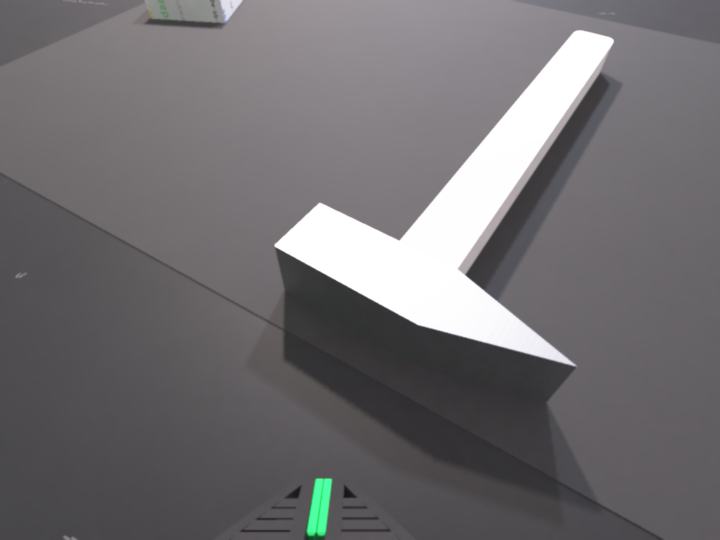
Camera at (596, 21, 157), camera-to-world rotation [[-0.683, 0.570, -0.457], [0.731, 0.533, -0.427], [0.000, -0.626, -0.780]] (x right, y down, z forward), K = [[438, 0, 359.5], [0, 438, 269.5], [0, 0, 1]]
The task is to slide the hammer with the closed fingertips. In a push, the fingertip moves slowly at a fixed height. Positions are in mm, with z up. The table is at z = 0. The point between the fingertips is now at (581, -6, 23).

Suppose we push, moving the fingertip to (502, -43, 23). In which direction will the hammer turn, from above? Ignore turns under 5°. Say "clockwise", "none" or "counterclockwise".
none

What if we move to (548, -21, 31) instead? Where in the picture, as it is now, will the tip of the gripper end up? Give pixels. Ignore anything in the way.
(366, 359)

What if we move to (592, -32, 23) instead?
(238, 448)
